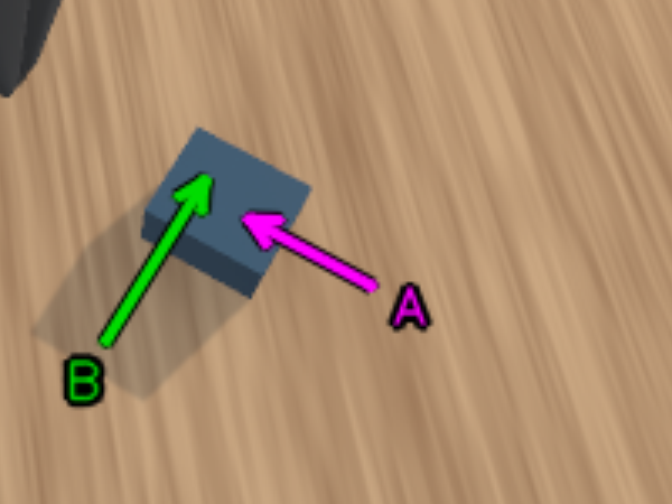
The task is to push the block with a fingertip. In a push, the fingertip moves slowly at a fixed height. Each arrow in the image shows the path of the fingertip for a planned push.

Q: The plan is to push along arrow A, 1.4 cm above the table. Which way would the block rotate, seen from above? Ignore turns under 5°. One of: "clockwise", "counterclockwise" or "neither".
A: neither
